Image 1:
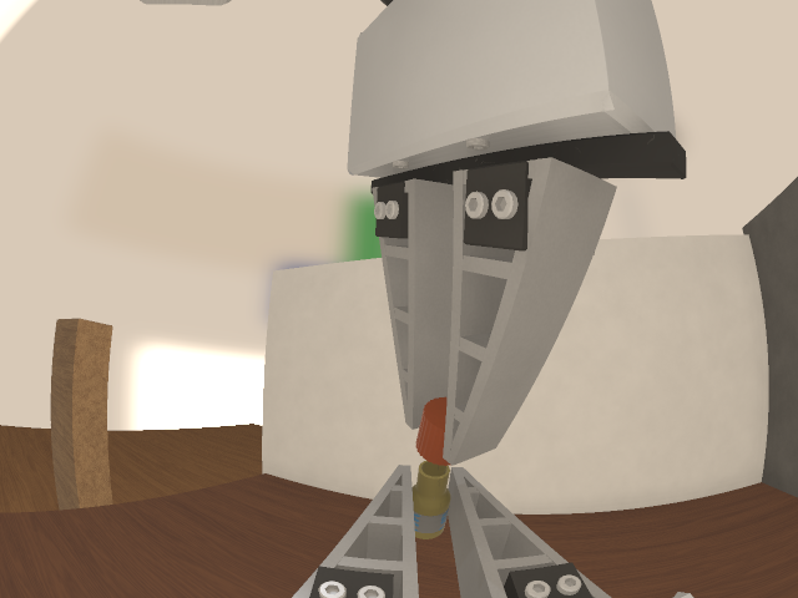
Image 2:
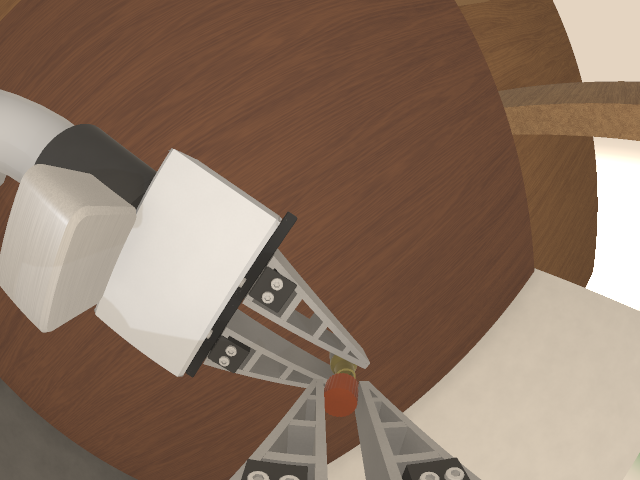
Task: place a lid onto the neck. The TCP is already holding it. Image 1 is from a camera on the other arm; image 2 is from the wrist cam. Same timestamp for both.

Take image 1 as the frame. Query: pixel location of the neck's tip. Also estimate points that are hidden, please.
[434, 468]

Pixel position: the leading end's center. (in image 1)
[441, 447]

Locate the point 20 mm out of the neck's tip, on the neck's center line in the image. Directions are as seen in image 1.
[441, 422]

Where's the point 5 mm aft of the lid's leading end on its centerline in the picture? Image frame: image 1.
[444, 436]

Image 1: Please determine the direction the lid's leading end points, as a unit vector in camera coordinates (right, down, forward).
[-0.12, 0.93, 0.35]

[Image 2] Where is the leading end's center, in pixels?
[342, 387]

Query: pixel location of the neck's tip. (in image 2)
[345, 377]

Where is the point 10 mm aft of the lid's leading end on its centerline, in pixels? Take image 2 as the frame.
[339, 397]

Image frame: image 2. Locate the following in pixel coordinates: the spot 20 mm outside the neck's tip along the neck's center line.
[348, 397]

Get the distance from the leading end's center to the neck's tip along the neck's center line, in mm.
11.8

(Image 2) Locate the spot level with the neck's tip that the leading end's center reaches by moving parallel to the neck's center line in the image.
[340, 375]

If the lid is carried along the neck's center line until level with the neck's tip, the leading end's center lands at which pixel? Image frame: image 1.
[436, 473]

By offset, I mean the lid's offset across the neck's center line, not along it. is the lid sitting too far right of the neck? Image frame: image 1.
yes

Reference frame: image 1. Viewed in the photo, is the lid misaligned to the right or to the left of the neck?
Right

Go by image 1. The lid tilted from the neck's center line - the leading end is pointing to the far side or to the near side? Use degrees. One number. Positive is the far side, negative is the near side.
+8

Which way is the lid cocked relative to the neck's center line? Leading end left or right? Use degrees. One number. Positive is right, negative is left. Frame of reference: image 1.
-5

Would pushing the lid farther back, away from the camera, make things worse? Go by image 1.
No

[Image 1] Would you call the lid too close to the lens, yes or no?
Yes
